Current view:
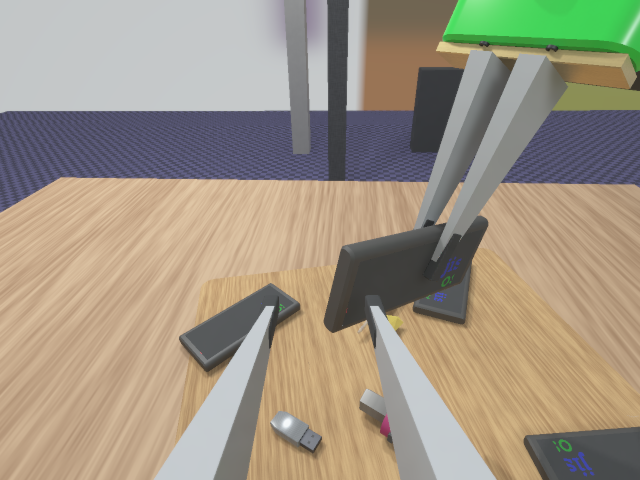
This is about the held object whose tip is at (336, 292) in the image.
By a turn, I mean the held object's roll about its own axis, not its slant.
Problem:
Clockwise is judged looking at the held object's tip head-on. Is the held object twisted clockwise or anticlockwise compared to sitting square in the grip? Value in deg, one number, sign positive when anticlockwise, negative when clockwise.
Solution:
-5
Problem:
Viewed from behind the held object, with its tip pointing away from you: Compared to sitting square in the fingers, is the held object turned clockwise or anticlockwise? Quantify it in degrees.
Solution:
anticlockwise, 5 degrees
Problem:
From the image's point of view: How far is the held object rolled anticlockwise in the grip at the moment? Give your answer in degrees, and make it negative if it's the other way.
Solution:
-5
